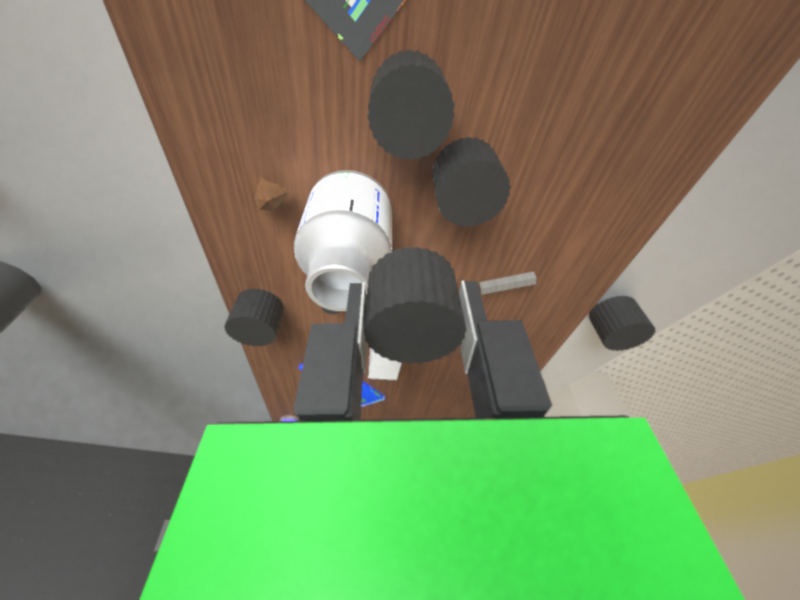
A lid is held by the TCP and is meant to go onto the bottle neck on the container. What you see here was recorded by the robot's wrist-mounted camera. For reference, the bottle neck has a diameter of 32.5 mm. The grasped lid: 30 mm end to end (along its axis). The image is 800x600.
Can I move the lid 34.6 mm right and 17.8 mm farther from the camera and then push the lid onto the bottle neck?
No. That move goes the wrong way. Shift the lid 34.6 mm left and 17.8 mm farther from the camera. Then push it straight on.
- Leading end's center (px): (411,282)
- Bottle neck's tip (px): (338,290)
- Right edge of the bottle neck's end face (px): (369,292)
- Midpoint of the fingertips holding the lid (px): (412,300)
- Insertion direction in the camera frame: [-0.01, -0.72, 0.69]
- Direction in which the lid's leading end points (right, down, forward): [-0.01, -0.72, 0.70]
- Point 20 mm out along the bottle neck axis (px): (333,321)
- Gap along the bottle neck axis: 9.2 mm
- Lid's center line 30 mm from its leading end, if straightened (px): (414,335)
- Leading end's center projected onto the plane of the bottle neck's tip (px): (410,268)
